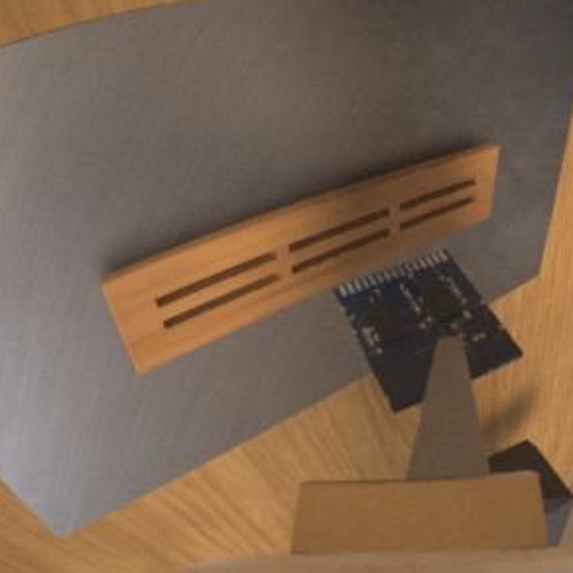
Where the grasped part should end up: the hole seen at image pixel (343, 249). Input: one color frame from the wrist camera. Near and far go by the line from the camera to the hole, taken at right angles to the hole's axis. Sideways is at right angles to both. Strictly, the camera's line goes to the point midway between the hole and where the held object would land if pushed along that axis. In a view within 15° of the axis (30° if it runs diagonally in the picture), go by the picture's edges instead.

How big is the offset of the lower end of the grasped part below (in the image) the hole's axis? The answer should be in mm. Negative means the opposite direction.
-3.5
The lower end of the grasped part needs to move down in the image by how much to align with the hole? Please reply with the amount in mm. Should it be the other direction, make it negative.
3.5
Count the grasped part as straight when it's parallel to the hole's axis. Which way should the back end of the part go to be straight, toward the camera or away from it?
Away from the camera, by 5°.
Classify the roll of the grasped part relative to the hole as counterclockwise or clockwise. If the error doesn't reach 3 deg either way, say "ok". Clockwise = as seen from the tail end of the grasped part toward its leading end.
Counterclockwise
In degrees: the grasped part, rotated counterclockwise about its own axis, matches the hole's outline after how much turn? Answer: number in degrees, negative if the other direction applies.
-9
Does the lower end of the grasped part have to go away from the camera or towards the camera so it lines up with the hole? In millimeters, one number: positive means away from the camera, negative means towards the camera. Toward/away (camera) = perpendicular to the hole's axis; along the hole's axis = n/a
-2.3
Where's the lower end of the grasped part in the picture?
(390, 269)
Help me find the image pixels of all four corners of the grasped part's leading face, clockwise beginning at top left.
(332, 287), (445, 248), (445, 253), (333, 291)
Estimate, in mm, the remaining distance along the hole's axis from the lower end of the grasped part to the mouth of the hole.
15.9 mm
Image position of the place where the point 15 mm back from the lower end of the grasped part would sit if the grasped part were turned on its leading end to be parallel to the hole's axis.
(428, 298)
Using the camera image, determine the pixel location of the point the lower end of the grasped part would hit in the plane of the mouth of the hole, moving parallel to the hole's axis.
(356, 243)
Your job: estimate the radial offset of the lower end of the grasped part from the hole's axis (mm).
4.2
